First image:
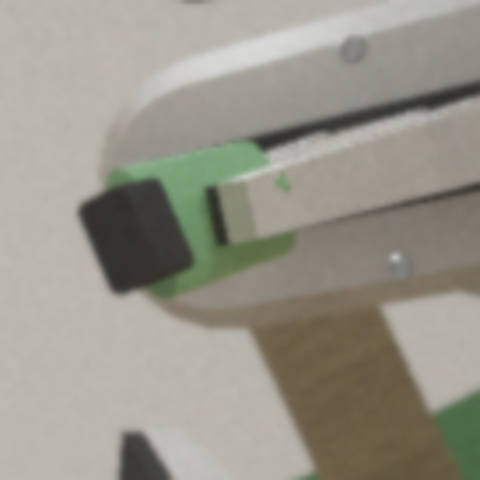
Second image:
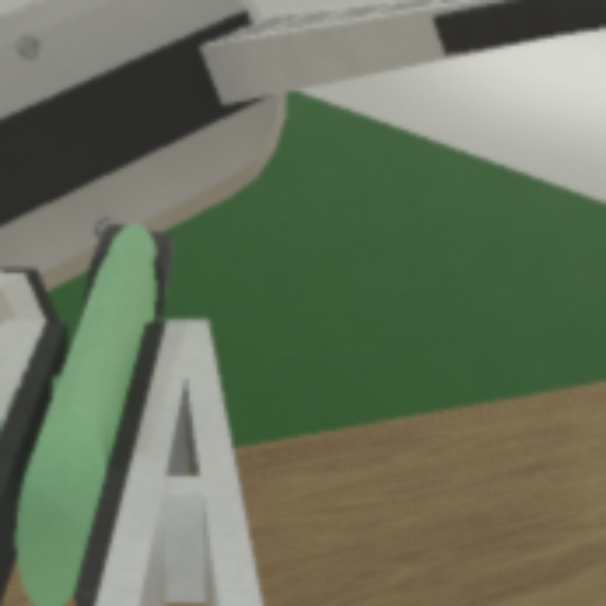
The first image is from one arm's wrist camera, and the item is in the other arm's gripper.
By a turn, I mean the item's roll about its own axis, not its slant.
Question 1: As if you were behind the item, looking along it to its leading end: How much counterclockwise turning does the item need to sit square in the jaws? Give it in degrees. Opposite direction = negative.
11

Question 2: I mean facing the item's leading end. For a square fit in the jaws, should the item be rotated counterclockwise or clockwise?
clockwise

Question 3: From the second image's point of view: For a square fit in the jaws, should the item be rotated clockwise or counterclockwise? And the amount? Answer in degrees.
counterclockwise, 11°

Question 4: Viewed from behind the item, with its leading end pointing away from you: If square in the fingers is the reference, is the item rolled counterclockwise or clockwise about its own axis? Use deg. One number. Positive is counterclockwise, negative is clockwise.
-11
